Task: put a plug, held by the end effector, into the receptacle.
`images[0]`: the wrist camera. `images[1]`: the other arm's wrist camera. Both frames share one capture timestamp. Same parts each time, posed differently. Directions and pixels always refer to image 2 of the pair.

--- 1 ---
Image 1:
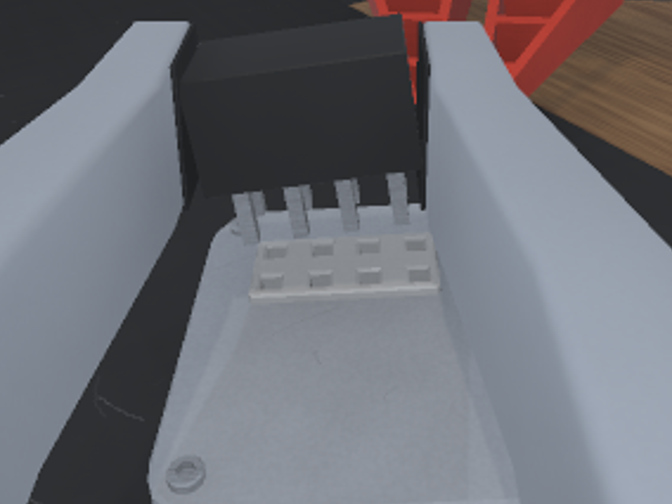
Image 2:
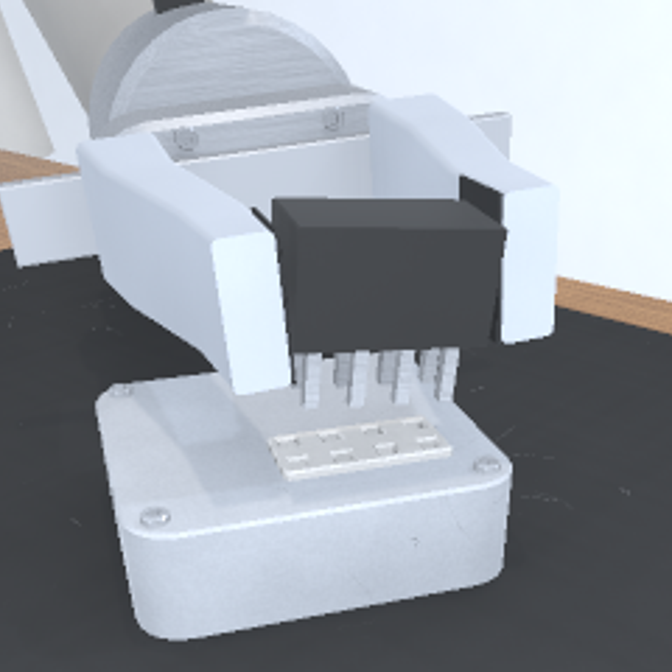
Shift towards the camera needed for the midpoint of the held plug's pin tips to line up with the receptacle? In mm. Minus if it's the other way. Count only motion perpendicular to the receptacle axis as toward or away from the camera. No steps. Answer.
0.7
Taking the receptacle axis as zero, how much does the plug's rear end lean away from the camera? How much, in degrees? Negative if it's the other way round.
-0.4
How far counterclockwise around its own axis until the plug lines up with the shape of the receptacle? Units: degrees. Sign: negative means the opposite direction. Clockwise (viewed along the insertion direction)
0.0
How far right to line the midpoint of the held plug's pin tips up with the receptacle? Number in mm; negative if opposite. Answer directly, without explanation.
-2.0
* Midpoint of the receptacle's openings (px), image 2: [358, 442]
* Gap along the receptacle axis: 9.1 mm

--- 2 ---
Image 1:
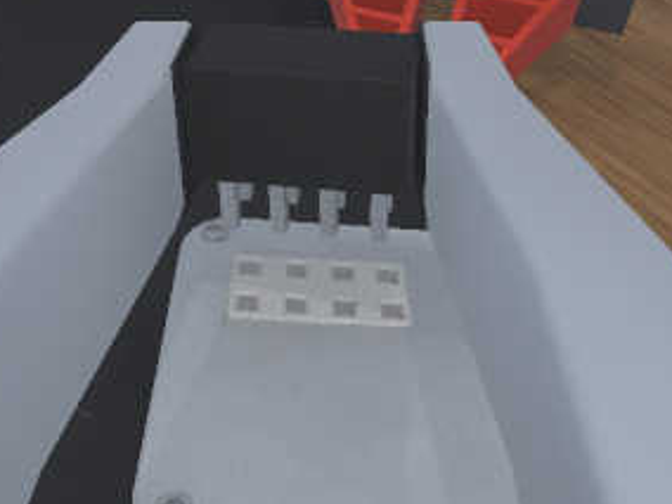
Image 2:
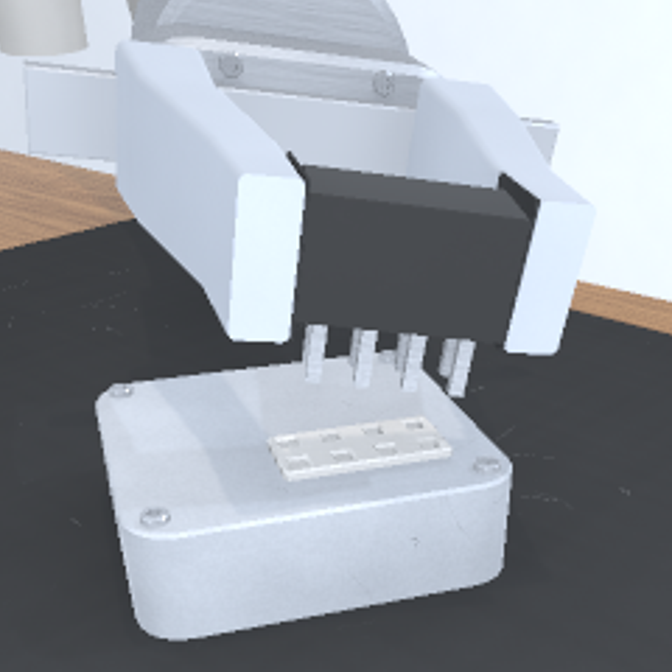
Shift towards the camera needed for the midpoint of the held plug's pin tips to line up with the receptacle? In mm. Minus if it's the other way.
-1.4
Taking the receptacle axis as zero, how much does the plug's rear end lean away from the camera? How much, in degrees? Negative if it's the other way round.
-1.0
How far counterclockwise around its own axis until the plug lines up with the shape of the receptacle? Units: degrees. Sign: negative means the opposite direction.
12.0
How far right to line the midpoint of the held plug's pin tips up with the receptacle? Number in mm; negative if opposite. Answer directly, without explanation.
-3.9
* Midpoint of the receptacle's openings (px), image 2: [358, 442]
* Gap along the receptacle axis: 12.9 mm

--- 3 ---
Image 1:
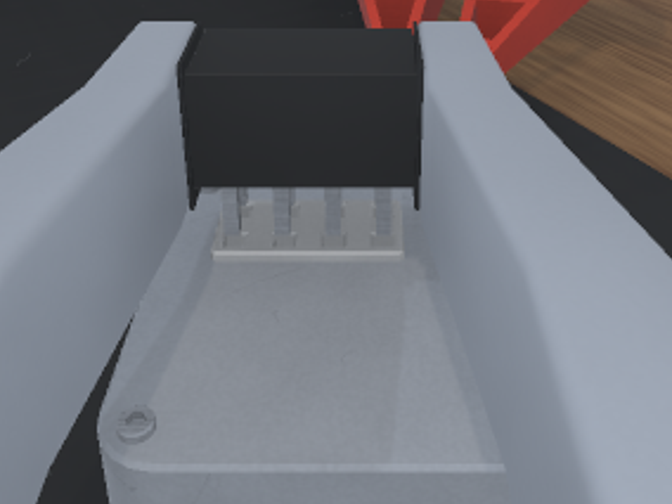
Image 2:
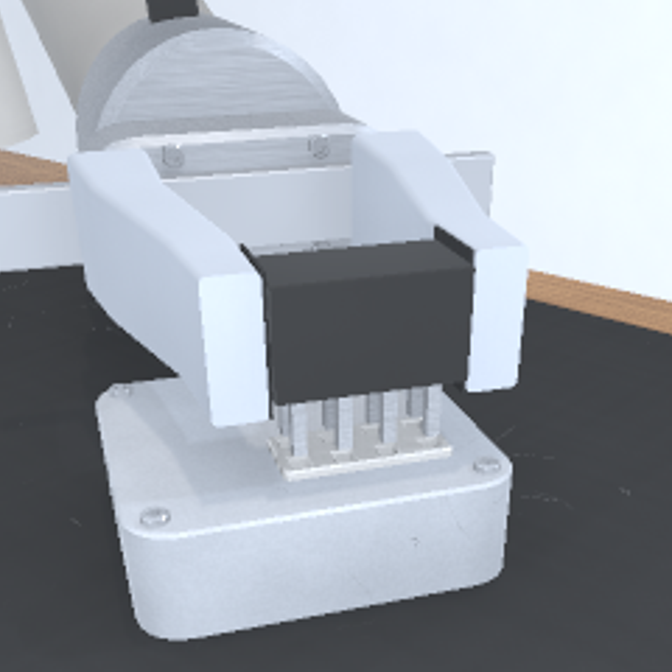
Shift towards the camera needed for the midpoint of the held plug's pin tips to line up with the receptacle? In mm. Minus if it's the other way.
0.0
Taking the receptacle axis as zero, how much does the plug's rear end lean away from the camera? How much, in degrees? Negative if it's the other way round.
0.0
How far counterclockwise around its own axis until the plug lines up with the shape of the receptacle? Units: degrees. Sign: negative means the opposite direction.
0.0
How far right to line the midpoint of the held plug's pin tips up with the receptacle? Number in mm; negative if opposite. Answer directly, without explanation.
0.0
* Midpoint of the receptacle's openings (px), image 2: [358, 442]
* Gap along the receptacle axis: 1.7 mm

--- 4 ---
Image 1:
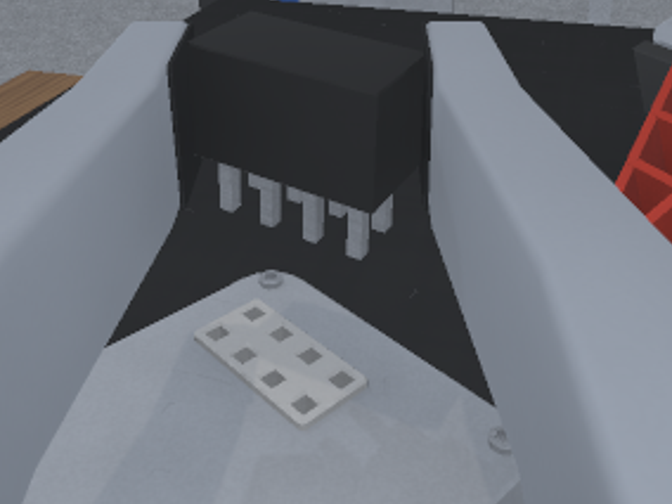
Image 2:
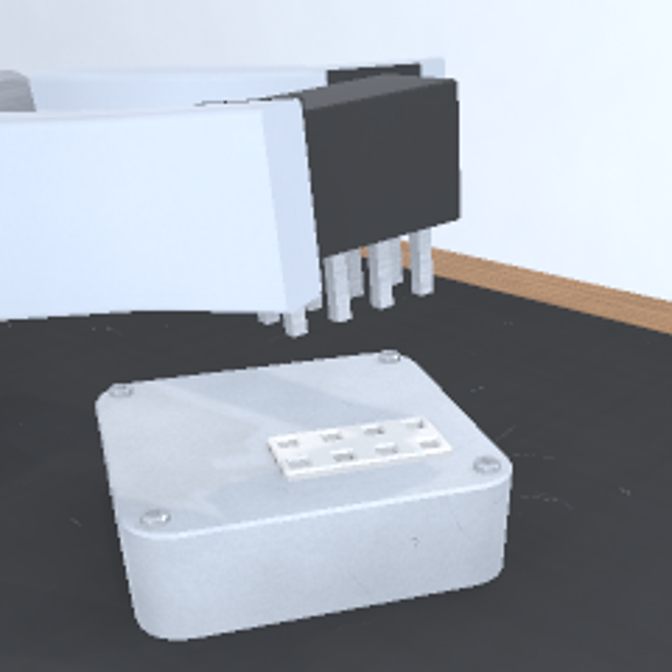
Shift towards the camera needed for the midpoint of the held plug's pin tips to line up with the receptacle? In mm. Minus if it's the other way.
-4.9
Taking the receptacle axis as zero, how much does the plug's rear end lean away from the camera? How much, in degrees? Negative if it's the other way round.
0.1
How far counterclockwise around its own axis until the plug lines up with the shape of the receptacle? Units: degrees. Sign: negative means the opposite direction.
-17.7
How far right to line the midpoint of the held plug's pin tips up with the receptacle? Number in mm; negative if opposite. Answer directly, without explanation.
1.8
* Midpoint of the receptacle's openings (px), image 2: [358, 442]
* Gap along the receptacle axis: 26.2 mm

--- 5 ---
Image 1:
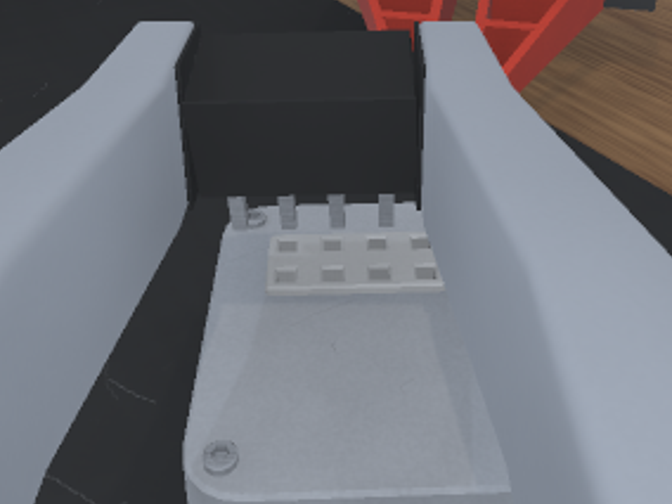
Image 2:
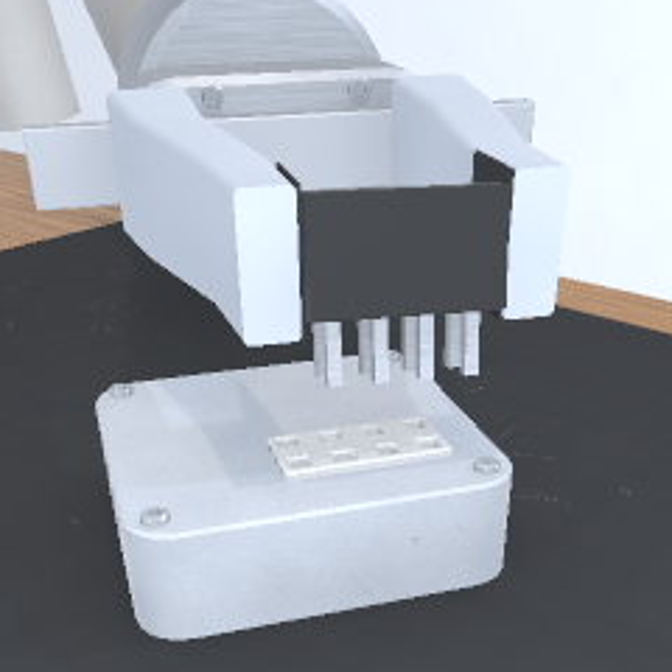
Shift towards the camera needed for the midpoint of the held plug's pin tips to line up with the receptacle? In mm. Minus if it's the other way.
2.6
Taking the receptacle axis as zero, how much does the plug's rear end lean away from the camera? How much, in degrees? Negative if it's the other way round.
11.5
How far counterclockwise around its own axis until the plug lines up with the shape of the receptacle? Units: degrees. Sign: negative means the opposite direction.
2.2
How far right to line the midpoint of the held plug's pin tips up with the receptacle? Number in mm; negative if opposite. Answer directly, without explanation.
-6.3
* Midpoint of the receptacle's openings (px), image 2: [358, 442]
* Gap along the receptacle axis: 11.5 mm

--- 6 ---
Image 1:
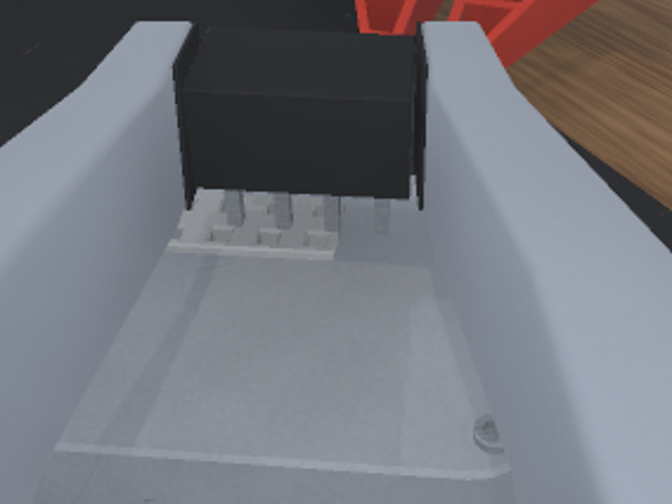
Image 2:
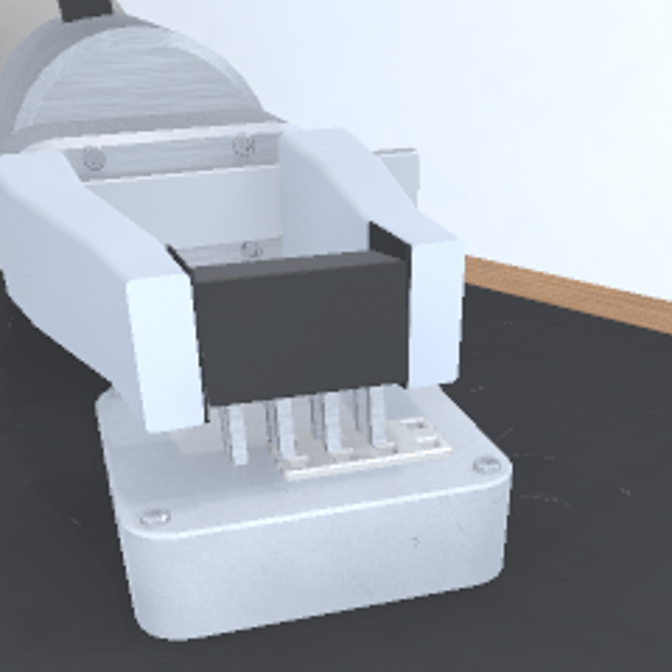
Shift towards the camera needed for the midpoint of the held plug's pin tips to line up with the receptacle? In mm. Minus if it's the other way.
-4.6
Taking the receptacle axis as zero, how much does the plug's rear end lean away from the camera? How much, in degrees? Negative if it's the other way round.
8.9
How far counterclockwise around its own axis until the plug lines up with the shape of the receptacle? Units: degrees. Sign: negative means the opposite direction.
0.6
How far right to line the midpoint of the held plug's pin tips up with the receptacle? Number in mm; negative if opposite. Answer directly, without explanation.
9.6
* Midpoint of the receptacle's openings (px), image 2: [358, 442]
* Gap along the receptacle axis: 1.8 mm
